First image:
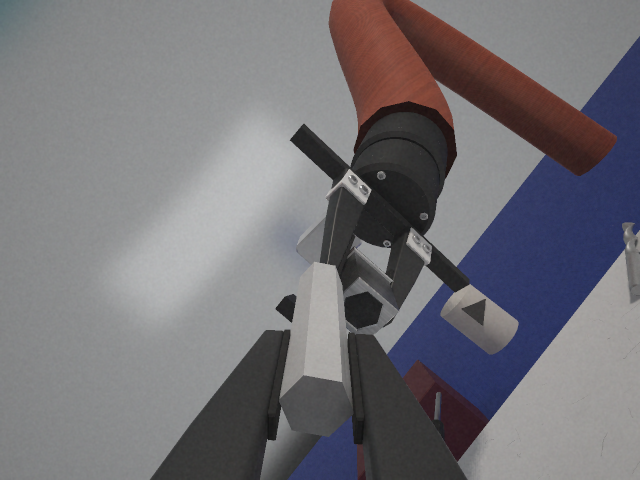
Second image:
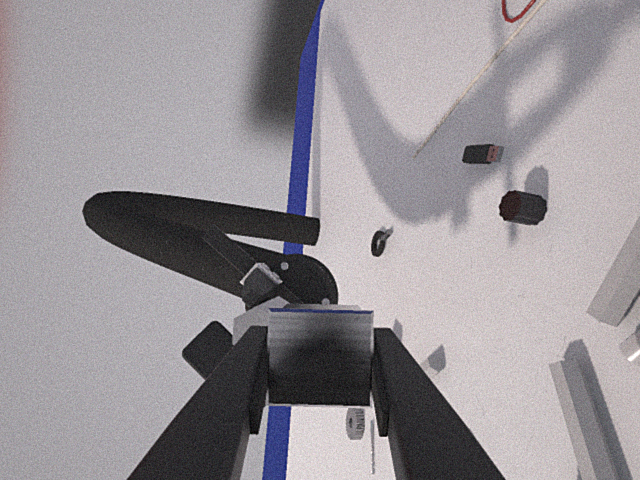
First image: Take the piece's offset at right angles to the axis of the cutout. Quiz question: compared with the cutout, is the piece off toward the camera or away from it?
Toward it
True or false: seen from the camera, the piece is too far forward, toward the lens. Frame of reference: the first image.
True
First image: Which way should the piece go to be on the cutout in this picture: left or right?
right
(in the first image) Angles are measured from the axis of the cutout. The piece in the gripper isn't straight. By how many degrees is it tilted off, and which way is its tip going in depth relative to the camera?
2°, tip away from the camera
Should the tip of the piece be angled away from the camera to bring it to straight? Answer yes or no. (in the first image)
no
